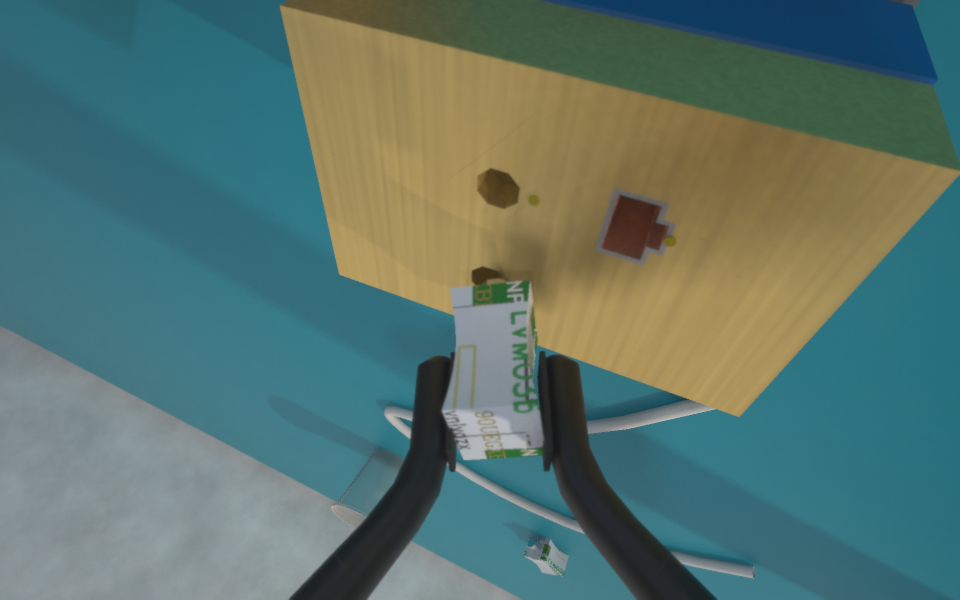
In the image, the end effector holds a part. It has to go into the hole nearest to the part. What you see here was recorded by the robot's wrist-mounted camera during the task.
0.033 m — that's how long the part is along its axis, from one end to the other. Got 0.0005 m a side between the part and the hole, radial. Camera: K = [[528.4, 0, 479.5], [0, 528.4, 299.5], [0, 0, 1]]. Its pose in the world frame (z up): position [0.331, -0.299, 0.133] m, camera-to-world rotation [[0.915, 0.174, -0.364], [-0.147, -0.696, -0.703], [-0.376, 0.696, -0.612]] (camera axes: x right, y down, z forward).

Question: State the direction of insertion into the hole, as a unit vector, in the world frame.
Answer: [0.00, 0.00, -1.00]

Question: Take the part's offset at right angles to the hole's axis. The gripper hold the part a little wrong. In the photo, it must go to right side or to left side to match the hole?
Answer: Left side

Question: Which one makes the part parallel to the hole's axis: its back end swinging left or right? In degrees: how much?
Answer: left, 20.9°

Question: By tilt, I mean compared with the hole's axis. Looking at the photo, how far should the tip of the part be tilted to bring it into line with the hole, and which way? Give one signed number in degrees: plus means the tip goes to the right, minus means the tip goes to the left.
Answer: 20.9°

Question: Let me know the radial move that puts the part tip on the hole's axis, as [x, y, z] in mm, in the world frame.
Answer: [-2.1, 0.5, 0.0]
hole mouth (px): [488, 281]
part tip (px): [496, 289]
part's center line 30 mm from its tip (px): [497, 420]
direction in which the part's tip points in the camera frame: [0.01, -0.77, 0.64]
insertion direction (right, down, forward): [0.38, -0.70, 0.61]
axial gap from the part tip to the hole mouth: 1.4 mm
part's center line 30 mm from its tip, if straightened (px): [434, 407]
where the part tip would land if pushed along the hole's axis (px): [498, 284]
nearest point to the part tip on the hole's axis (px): [486, 285]
